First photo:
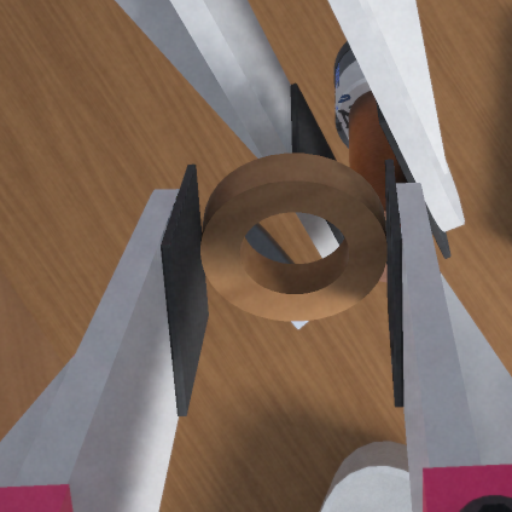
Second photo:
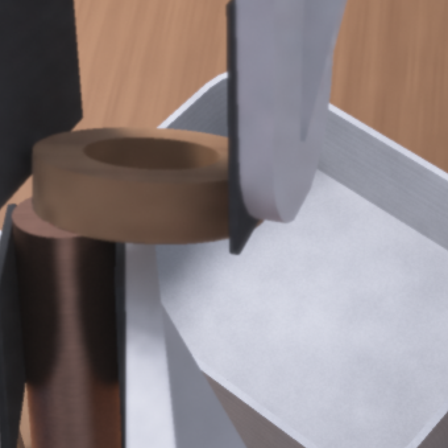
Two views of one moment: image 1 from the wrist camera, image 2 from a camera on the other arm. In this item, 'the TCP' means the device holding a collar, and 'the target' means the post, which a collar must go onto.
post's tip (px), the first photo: (392, 247)
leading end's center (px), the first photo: (295, 224)
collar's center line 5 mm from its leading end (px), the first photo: (294, 248)
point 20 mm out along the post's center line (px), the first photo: (399, 320)
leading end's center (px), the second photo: (149, 210)
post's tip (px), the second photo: (64, 212)
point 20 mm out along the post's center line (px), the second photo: (54, 48)
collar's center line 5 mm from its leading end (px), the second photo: (151, 164)
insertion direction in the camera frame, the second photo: [-0.01, 0.87, 0.49]
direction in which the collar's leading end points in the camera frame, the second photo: [-0.06, 0.95, 0.30]
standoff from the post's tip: 6.2 mm
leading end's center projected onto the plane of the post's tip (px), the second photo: (150, 261)
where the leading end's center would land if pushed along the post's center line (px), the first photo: (296, 204)
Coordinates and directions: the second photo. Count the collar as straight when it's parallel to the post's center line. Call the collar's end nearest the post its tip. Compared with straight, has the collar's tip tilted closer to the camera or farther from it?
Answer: Closer to the camera.
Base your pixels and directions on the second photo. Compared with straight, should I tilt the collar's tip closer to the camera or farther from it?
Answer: Farther from the camera.
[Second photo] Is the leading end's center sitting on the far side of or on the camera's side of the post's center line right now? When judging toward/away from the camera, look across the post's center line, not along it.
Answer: camera's side
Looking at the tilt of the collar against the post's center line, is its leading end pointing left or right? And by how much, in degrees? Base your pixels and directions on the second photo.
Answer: 4° left
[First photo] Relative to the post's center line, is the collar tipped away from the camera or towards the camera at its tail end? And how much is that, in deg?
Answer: 12° away
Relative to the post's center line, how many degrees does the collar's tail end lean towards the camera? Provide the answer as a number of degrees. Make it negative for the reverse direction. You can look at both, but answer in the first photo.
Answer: -12
